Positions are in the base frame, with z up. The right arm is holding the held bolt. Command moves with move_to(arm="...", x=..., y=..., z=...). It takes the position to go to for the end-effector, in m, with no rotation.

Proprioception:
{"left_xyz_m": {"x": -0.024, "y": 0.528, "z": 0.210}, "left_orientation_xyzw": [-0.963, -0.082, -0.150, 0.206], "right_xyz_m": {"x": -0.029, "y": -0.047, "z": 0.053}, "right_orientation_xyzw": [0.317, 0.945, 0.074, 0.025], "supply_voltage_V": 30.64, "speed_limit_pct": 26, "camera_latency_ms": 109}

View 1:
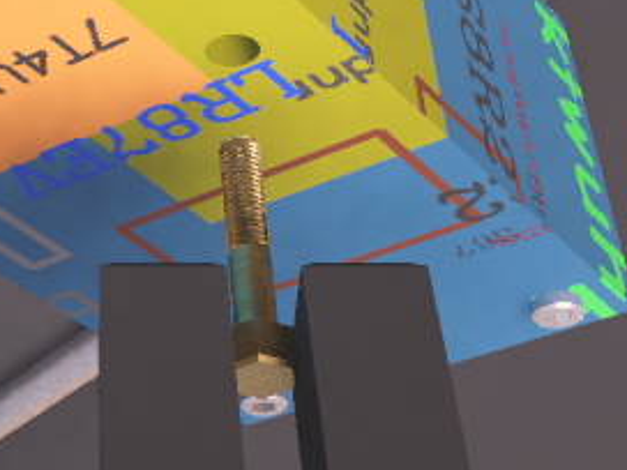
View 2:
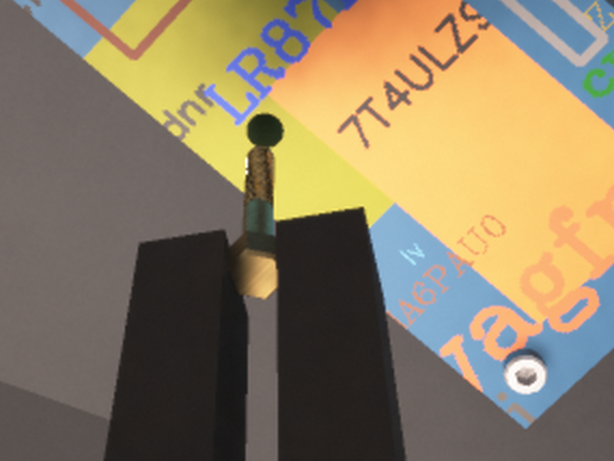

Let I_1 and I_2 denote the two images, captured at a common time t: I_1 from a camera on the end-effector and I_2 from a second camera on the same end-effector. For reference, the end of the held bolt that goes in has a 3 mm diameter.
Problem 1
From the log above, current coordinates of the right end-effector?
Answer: {"x": -0.029, "y": -0.047, "z": 0.053}
